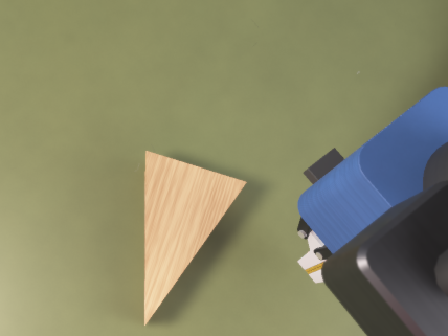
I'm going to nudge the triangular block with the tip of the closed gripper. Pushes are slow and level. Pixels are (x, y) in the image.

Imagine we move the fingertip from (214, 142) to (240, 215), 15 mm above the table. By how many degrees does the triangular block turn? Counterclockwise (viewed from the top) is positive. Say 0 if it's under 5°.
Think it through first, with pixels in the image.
In the image, it goes mostly down.
The center of mass is at (178, 221).
The push's line passes right of the center of mass.
Pushing down, right of the center of mass, turns it clockwise.
Answer: -35
